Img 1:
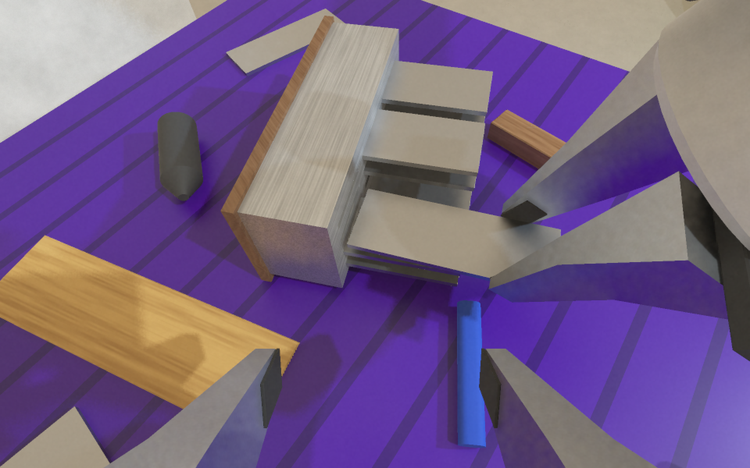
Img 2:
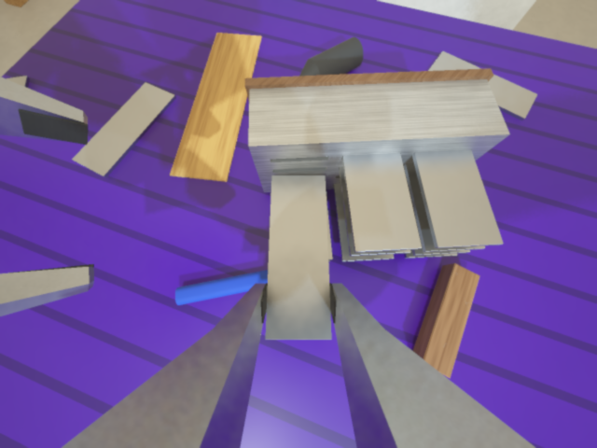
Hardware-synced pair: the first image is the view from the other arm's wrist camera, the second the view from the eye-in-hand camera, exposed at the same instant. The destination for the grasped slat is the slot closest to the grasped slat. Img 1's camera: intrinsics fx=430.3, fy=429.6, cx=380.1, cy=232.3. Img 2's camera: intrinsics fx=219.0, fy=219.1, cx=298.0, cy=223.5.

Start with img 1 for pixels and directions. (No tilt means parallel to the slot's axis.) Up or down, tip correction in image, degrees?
Down 2.8°
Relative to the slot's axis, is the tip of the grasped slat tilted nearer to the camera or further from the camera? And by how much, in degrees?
Further, 1.3°
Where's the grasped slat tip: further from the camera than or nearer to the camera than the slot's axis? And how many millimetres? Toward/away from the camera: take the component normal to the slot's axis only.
Further, 1.0 mm
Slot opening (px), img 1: [350, 211]
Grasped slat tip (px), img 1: [358, 216]
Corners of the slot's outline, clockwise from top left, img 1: [359, 182], [360, 186], [341, 243], [340, 239]
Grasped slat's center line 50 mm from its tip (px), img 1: [458, 239]
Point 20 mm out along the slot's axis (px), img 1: [390, 218]
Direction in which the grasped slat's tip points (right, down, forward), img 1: [-0.96, -0.22, 0.17]
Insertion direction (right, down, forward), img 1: [-0.97, -0.17, 0.15]
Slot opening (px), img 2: [299, 169]
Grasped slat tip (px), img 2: [298, 176]
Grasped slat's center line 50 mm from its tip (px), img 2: [298, 252]
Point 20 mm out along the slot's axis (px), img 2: [301, 198]
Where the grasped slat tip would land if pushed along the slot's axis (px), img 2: [298, 171]
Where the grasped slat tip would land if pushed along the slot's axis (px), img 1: [350, 215]
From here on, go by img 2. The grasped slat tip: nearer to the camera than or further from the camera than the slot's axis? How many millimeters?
Further, 1.9 mm
